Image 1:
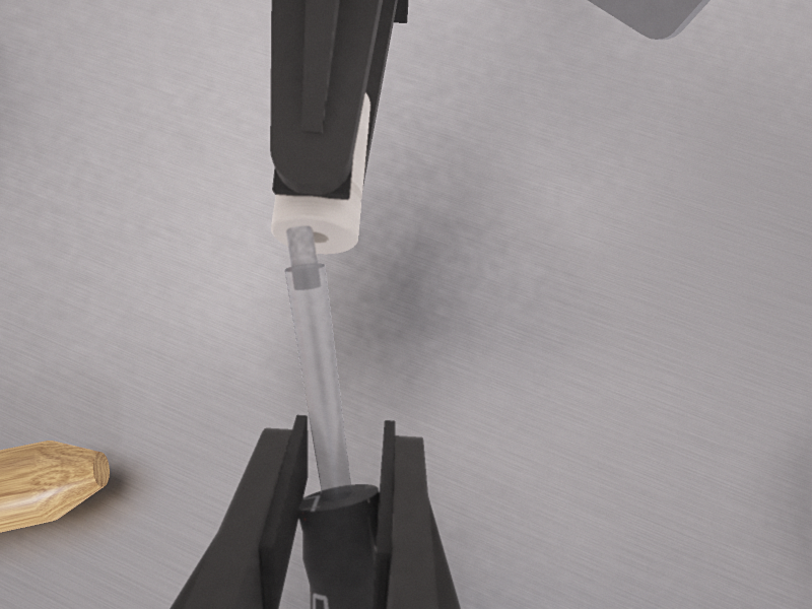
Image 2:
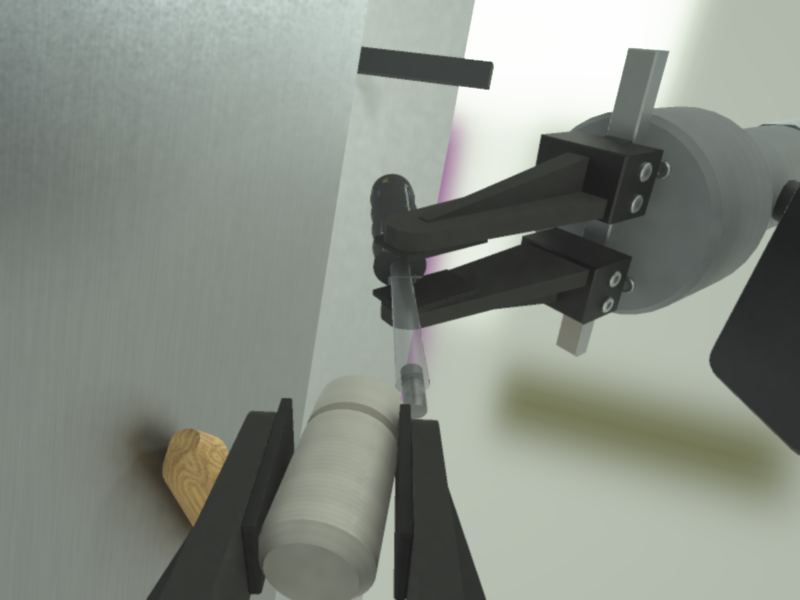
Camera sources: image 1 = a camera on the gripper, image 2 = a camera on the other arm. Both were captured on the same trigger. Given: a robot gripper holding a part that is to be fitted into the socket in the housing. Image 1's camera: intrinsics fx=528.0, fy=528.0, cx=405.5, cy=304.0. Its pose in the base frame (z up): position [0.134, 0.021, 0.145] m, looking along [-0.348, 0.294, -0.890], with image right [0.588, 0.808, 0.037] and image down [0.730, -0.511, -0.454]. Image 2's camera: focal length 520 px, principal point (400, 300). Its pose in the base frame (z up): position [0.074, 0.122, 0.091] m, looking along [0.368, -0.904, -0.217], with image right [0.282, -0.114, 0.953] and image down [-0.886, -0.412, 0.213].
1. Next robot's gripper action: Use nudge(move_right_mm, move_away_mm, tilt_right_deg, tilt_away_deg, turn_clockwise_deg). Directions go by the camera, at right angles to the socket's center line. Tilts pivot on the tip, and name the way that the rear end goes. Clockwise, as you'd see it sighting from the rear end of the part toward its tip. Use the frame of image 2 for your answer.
nudge(-8.6, 0.0, 14, 11, 0)
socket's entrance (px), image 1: (314, 237)
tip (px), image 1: (299, 229)
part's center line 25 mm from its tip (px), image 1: (323, 397)
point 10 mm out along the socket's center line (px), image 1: (308, 294)
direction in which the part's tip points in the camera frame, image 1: [-0.16, -0.98, 0.08]
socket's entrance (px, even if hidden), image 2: (361, 410)
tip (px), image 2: (416, 411)
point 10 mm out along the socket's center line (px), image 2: (372, 373)
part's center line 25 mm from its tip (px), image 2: (404, 309)
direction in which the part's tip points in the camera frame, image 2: [0.07, 0.66, -0.75]
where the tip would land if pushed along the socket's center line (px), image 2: (414, 422)
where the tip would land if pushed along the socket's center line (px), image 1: (301, 213)
